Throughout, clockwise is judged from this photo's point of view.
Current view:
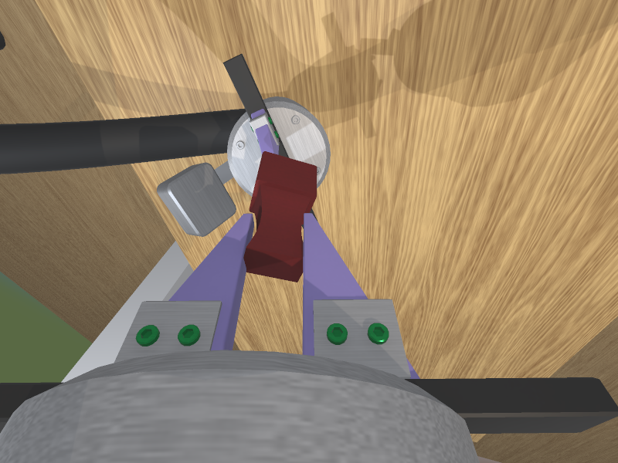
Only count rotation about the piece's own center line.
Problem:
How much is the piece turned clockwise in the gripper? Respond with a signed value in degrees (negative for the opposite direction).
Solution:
+18
